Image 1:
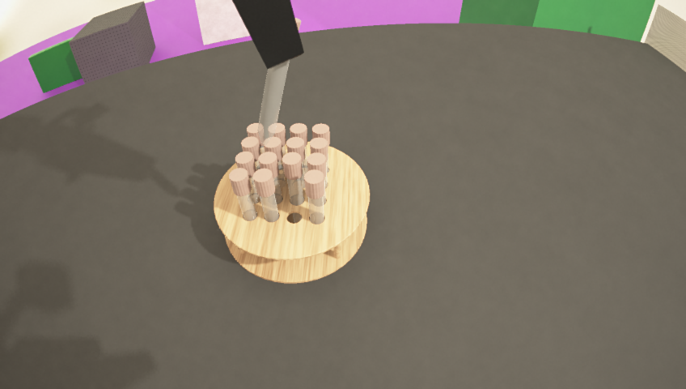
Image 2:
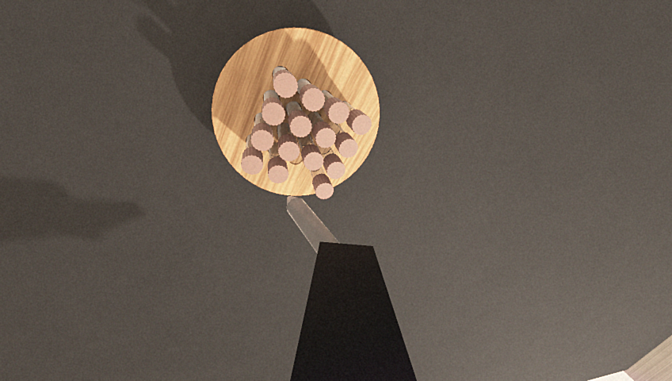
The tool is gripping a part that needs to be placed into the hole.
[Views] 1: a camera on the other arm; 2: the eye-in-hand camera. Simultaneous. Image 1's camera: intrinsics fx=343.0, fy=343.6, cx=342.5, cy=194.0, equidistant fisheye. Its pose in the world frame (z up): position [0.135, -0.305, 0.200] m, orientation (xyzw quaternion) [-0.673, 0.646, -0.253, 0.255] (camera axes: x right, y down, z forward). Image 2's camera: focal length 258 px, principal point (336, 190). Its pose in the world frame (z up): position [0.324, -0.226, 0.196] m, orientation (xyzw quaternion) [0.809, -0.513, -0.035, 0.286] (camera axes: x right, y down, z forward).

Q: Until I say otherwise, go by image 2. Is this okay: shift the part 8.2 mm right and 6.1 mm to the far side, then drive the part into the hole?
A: No. Tilt the part's tail end 16° left and 2° to the near side, pivoting on its leading end. Then make that move, and guide it straight in.
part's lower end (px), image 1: (264, 144)
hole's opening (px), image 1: (294, 217)
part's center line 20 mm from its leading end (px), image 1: (270, 110)
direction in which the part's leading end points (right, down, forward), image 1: [-0.27, 0.73, 0.63]
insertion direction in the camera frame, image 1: [-0.01, 0.67, 0.74]
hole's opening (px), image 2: (295, 157)
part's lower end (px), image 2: (289, 197)
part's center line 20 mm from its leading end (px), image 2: (306, 220)
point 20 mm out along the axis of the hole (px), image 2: (299, 170)
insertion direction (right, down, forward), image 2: [-0.24, -0.50, 0.83]
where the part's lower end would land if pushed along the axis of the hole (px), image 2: (281, 151)
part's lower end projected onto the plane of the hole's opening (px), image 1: (278, 216)
